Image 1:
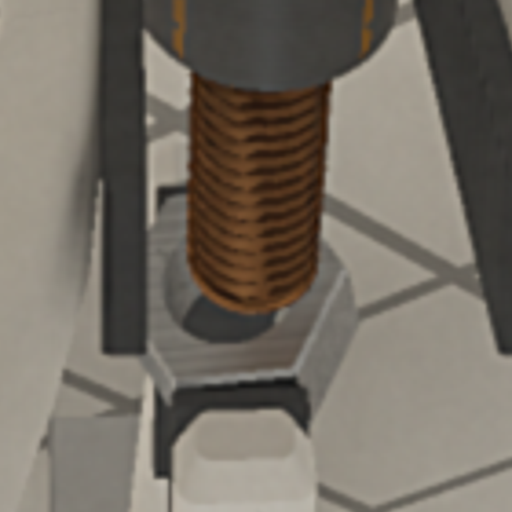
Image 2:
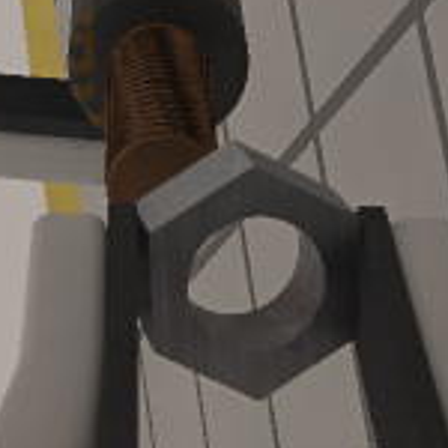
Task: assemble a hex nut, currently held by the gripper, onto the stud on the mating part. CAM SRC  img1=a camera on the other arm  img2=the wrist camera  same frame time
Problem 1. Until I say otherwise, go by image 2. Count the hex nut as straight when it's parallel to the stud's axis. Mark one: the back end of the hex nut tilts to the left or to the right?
right
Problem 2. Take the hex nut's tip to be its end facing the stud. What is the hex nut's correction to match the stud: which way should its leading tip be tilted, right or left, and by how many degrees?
Right, 9 degrees
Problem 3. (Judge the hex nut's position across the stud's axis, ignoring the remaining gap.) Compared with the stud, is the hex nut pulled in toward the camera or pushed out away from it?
Pushed out
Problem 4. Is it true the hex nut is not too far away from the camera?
No
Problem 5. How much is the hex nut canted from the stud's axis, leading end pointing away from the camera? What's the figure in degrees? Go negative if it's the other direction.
10
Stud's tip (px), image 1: x=252, y=260
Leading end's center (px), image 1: x=229, y=280
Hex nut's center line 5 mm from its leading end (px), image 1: x=240, y=321
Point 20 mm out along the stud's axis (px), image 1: x=241, y=471
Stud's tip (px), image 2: x=163, y=187
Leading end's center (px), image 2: x=234, y=250
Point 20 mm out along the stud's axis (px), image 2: x=169, y=342
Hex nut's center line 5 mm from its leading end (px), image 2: x=250, y=275
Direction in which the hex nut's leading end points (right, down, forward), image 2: [-0.15, -0.15, 0.98]
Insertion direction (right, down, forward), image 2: [-0.01, -0.33, 0.94]
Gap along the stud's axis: 7.3 mm
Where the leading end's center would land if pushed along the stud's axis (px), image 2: x=228, y=199
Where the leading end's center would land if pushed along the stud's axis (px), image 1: x=232, y=200
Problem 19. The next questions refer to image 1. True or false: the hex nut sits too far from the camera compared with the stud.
True
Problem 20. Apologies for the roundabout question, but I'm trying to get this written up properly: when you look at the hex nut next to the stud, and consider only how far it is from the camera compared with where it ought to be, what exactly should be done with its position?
Move it closer to the camera
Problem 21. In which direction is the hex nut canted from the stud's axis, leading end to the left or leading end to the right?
Left
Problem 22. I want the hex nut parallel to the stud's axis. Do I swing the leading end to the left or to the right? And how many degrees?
Right, 9°
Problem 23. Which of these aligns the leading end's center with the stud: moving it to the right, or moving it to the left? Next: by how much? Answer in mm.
Right, 1.3 mm
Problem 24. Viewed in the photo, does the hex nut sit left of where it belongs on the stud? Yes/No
Yes
